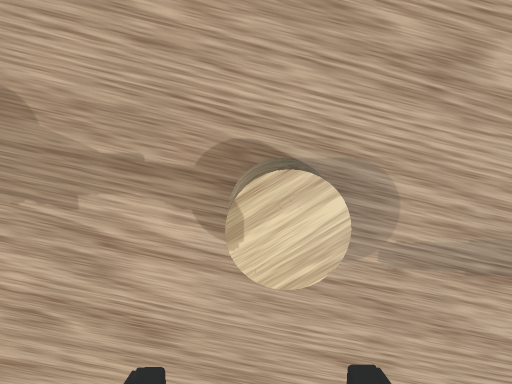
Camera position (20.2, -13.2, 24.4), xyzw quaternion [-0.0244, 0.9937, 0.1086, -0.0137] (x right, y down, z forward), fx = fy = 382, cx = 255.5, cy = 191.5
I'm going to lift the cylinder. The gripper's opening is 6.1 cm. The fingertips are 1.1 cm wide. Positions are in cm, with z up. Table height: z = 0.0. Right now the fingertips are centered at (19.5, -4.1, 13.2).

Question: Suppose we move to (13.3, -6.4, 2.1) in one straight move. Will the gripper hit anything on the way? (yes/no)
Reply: yes

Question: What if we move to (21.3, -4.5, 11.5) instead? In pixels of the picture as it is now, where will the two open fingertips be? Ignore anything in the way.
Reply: (127, 342) and (288, 340)

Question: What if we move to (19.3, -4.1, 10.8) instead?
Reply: (184, 343) and (336, 341)
